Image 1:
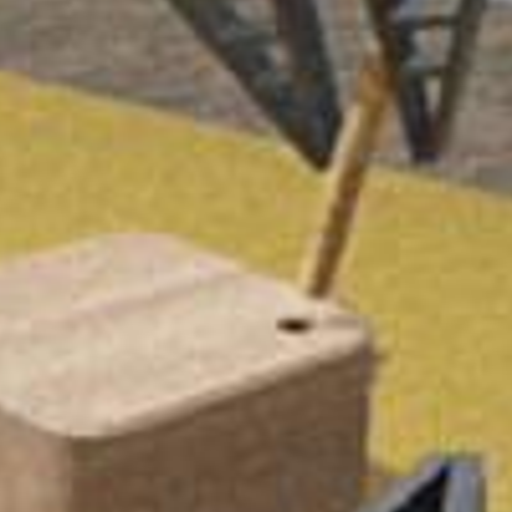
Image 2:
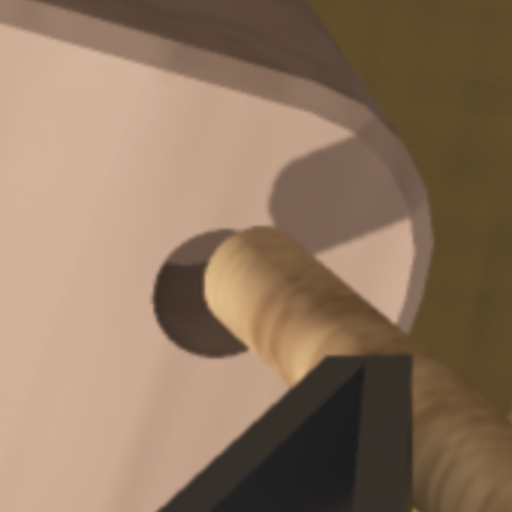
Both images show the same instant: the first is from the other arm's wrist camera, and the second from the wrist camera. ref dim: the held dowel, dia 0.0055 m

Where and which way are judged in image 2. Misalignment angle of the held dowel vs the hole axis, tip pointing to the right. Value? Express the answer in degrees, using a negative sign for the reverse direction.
-13.1
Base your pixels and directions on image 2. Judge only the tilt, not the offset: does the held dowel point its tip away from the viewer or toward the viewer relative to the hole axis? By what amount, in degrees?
6.0 deg toward
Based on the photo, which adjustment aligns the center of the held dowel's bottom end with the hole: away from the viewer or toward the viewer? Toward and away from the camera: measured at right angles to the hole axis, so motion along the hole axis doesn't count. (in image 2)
away
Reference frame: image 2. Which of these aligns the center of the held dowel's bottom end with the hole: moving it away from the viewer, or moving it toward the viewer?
away
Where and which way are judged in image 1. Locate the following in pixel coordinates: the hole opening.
(297, 325)
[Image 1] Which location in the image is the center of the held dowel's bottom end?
(313, 291)
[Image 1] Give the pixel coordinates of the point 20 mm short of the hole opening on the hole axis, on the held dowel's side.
(302, 208)
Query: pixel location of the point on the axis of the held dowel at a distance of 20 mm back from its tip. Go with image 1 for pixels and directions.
(344, 184)
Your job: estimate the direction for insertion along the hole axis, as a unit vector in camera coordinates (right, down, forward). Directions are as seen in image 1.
[-0.09, 0.96, 0.27]
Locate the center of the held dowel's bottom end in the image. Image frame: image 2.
(254, 276)
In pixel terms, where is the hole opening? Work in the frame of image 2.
(221, 294)
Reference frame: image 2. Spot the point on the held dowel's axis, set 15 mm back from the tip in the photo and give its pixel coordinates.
(380, 390)
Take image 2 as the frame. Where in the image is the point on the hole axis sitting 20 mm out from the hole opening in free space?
(278, 453)
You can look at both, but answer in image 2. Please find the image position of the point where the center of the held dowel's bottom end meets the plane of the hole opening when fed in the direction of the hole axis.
(240, 242)
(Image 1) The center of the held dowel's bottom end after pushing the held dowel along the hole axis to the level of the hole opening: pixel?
(312, 320)
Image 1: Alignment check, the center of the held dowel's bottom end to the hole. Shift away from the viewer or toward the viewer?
toward
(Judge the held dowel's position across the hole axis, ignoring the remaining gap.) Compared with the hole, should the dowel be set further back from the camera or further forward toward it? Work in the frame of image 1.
Further forward
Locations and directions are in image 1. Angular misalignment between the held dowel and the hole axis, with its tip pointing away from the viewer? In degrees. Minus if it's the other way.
7.8
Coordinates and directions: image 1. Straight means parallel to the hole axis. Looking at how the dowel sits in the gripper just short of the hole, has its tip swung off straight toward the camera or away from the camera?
Its tip has swung 7.8° away from the camera.
